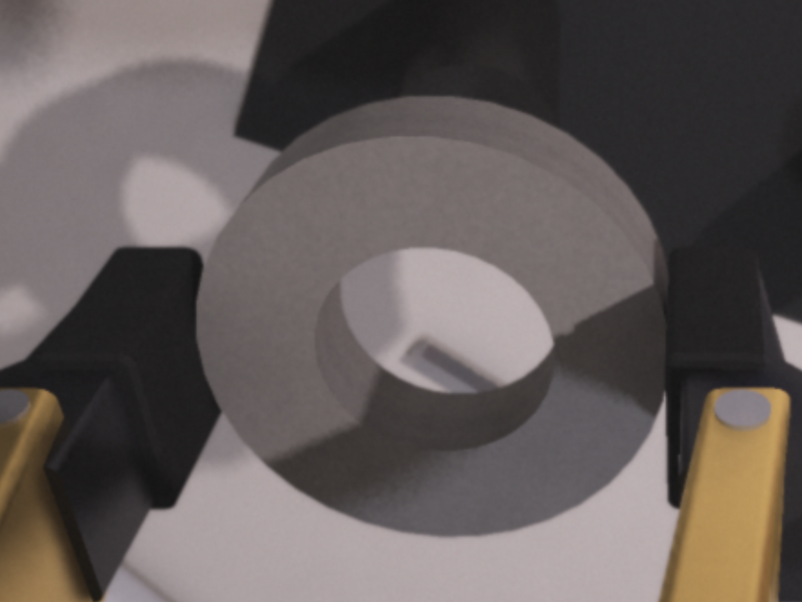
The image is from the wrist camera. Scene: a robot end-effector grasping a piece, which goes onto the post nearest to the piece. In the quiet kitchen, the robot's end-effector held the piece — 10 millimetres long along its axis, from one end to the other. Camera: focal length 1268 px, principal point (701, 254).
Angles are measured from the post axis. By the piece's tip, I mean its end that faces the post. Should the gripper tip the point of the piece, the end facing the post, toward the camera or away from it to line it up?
Toward the camera
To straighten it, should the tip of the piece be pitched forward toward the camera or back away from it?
The tip should be pitched forward toward the camera.
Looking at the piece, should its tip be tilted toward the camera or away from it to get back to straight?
toward
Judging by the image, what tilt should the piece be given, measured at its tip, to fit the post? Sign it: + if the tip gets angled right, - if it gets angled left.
-6°
